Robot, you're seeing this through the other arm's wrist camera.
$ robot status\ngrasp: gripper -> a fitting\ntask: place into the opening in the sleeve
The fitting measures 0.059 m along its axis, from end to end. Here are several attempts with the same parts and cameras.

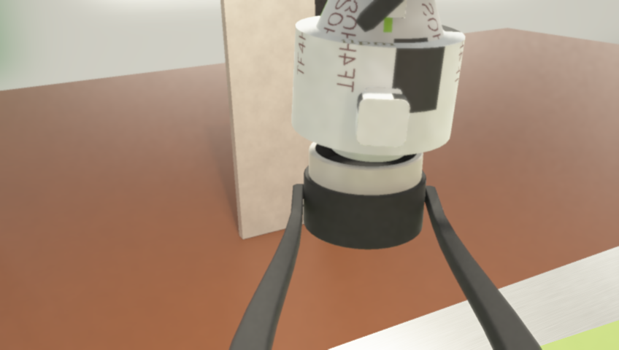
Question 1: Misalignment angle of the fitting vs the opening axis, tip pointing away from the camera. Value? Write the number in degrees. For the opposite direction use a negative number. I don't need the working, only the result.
2
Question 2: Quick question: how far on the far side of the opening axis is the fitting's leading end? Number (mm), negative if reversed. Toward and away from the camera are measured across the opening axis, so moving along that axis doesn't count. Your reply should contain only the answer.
-3.4
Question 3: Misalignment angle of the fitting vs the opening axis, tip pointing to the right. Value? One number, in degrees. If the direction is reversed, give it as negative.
-3
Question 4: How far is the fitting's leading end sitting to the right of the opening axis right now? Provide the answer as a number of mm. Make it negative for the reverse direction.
0.7

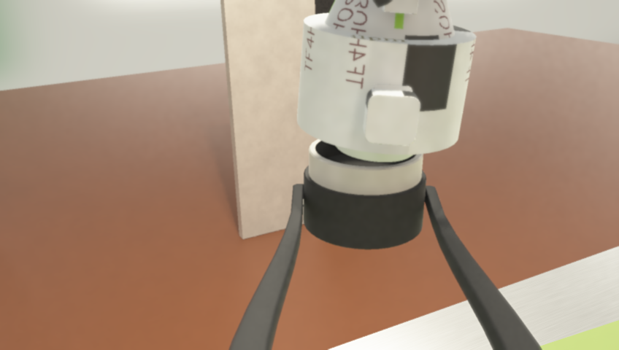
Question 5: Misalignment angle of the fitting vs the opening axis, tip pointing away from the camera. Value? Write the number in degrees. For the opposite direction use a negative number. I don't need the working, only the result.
1
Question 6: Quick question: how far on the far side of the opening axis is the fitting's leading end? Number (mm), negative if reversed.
-6.4
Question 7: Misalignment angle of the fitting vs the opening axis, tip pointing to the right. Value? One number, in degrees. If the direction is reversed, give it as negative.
-4
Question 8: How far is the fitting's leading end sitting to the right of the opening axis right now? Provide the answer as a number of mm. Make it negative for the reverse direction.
2.4

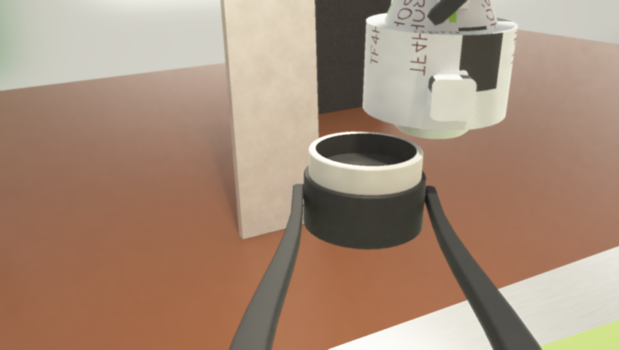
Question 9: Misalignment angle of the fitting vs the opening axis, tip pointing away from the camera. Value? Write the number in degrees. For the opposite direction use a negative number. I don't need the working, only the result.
1
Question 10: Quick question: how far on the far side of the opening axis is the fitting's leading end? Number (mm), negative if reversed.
23.2
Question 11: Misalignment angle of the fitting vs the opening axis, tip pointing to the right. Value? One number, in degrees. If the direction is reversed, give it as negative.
0
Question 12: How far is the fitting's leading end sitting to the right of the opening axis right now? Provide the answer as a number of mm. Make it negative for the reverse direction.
19.5

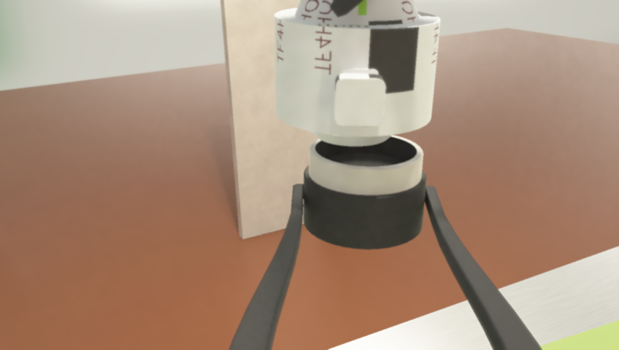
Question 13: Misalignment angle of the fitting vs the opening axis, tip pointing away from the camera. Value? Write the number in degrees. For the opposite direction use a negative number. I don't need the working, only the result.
0
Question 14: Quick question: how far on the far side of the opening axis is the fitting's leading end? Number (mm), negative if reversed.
0.2
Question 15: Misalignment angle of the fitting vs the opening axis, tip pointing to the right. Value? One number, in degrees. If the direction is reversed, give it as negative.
-1
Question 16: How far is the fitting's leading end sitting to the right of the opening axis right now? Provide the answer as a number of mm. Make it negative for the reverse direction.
-4.4

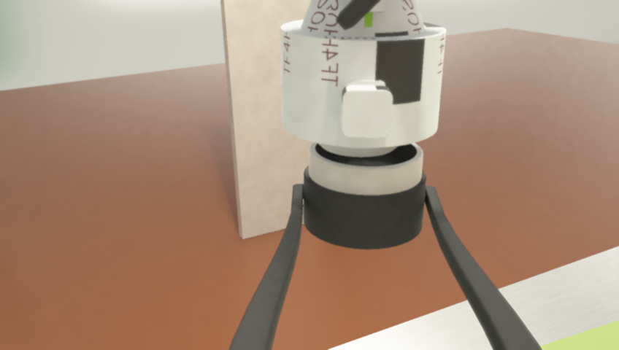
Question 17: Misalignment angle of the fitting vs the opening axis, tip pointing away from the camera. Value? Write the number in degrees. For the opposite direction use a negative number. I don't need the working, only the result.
0
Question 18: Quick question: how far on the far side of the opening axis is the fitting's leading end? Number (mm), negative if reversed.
-0.3
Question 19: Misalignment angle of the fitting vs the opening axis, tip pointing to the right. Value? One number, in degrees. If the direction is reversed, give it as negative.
0
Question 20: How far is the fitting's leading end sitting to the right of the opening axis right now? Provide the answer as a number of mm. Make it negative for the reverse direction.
-2.3

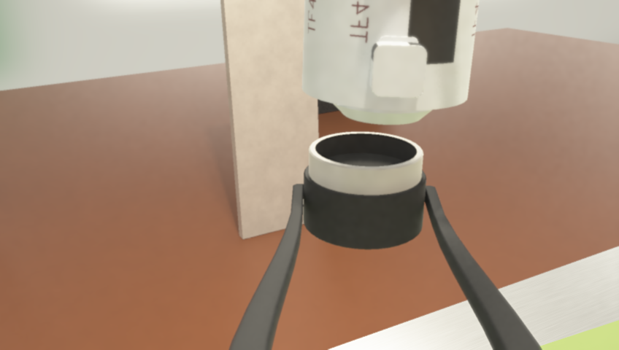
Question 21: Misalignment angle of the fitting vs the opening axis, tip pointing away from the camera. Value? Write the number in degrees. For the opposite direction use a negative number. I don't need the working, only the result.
-2
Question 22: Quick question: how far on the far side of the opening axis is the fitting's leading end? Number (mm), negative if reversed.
-6.1
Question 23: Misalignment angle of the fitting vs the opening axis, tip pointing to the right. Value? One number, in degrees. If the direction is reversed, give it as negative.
-1
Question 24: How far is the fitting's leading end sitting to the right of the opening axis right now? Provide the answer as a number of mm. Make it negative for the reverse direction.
4.1

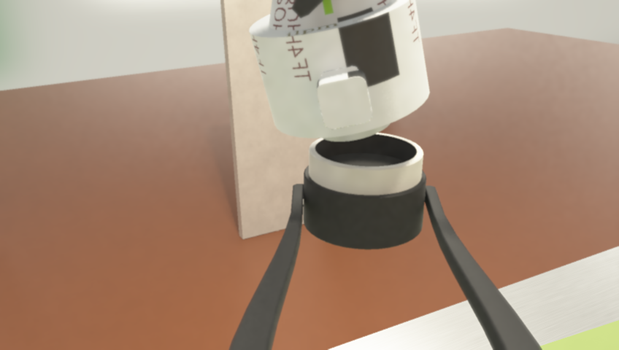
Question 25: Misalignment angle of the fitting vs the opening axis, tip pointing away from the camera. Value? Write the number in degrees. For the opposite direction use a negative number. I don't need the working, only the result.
6
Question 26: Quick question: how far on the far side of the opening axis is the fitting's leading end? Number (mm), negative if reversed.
-0.4
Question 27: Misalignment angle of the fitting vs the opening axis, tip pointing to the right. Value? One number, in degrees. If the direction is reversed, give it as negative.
13
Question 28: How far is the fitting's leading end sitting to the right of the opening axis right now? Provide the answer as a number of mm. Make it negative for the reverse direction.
-3.4

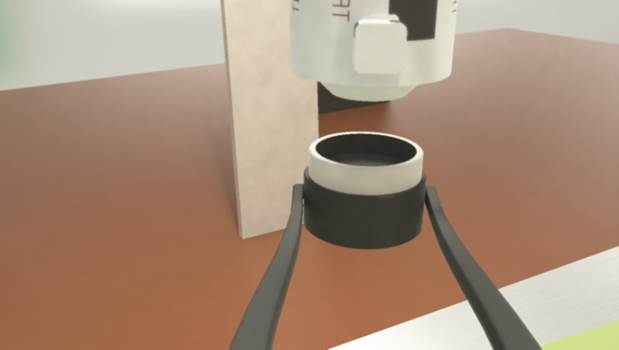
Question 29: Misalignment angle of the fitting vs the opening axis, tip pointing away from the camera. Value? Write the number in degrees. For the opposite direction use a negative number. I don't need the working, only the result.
0
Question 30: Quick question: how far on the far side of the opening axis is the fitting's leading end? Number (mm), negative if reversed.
0.0
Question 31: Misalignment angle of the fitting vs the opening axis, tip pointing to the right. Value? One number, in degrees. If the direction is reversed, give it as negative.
0
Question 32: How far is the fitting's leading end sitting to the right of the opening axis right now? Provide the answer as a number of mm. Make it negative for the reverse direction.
0.0
